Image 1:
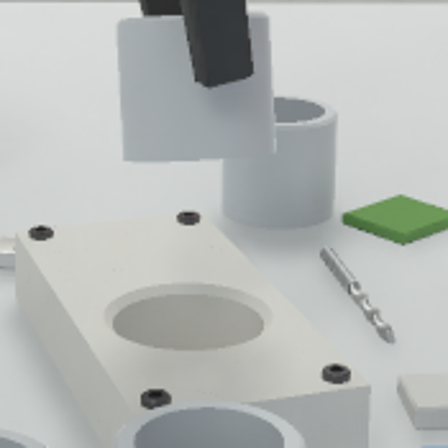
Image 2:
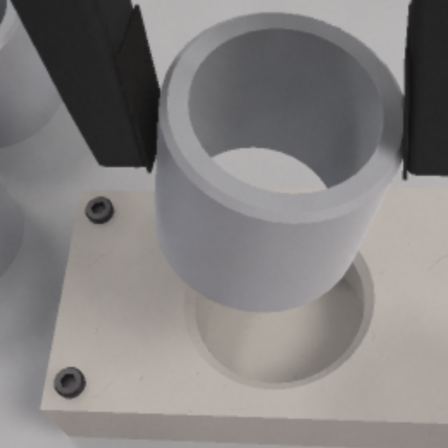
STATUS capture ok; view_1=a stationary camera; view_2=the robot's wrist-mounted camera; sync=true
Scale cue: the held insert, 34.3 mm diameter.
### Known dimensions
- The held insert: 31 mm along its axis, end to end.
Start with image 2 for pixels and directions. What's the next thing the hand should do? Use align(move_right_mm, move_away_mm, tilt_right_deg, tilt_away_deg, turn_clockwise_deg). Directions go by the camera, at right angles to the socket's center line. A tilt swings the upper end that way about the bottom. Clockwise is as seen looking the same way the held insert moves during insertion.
align(-0.5, 2.8, -14, 5, 0)
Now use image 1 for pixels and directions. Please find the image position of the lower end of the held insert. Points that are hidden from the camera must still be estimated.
(199, 155)
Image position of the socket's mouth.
(188, 315)
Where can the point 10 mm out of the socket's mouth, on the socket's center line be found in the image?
(189, 274)
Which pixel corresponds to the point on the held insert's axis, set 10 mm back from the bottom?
(197, 111)
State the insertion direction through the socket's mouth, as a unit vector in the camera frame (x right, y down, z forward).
[-0.03, 0.97, 0.25]
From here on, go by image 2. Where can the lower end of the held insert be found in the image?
(257, 216)
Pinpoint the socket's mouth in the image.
(277, 298)
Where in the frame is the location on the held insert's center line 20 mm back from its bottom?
(274, 151)
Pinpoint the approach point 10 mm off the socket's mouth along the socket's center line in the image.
(271, 276)
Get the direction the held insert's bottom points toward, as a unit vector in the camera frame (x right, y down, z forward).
[-0.10, 0.43, 0.90]
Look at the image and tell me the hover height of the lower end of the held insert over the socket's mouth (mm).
37.4
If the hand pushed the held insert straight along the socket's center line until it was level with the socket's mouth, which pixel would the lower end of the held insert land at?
(283, 309)
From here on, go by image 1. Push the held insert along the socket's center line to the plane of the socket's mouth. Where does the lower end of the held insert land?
(197, 311)
